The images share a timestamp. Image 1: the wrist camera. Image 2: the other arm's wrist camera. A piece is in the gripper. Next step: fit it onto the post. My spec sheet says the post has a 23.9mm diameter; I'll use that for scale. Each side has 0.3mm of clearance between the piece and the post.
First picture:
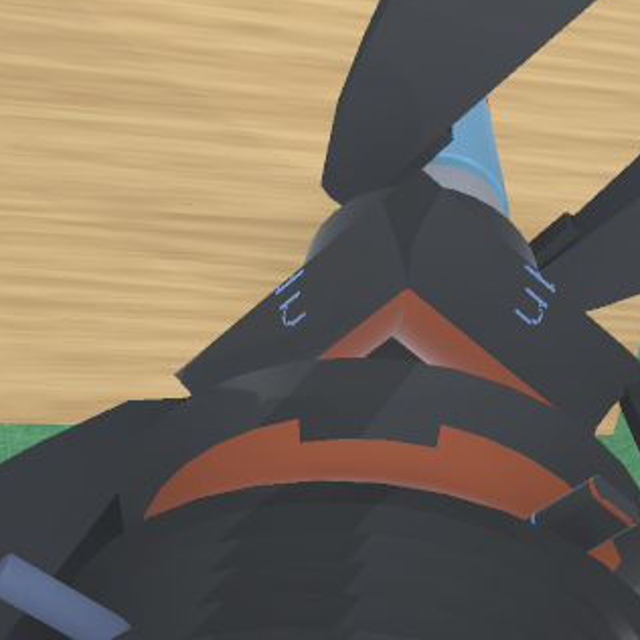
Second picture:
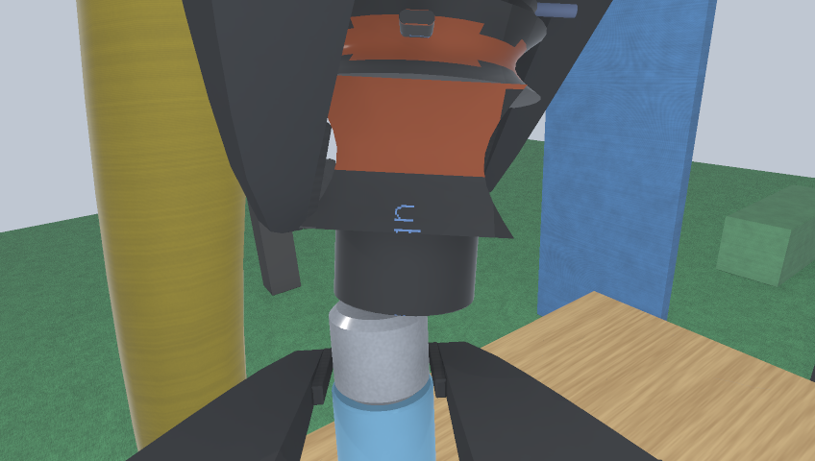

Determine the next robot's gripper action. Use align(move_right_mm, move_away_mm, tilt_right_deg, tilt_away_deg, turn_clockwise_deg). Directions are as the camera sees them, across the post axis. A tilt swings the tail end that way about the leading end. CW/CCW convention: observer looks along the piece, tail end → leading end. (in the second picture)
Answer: align(-6.4, 3.4, -6, -4, 0)
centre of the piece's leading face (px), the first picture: (421, 283)
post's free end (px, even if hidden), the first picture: (439, 304)
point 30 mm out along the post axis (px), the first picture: (453, 468)
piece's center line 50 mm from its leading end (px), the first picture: (376, 615)
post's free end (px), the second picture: (377, 302)
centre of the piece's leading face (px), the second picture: (404, 293)
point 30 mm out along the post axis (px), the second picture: (369, 179)
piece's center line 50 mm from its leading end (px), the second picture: (414, 72)
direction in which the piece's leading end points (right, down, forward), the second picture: [-0.05, 0.99, 0.15]
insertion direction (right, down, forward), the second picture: [0.04, 0.97, 0.23]
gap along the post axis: 3 mm
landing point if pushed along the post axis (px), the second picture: (404, 306)
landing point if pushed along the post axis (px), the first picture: (420, 268)
